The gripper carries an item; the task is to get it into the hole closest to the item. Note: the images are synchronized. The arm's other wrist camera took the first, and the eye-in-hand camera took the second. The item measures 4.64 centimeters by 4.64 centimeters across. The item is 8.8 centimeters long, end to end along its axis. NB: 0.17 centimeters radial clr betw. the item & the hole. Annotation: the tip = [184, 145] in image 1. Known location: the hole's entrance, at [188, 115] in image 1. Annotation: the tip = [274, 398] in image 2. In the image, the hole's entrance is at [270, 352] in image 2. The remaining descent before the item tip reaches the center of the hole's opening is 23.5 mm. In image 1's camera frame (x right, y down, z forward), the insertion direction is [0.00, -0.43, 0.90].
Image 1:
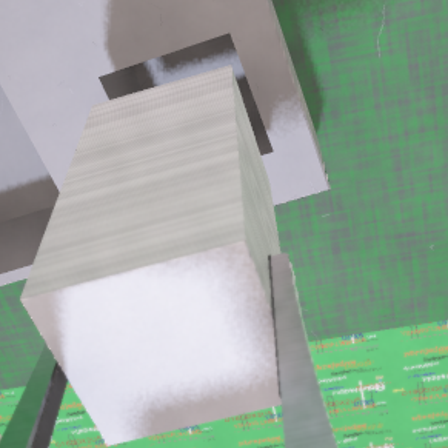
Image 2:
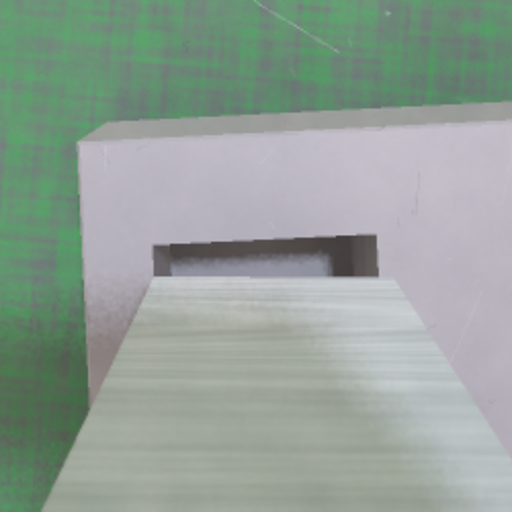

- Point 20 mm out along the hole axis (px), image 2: [274, 390]
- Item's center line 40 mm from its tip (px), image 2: [280, 507]
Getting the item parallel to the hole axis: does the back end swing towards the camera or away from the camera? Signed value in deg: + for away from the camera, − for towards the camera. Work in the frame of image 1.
-1
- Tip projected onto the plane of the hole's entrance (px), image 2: [269, 353]
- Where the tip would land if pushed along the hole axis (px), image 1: [189, 115]
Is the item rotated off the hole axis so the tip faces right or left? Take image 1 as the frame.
Left
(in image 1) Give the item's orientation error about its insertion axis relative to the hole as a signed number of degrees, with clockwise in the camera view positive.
3°
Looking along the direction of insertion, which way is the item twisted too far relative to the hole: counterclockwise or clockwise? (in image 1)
clockwise
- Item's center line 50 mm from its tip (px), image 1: [178, 239]
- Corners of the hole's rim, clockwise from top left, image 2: [152, 245], [376, 234], [389, 460], [163, 471]
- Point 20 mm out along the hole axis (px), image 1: [184, 141]
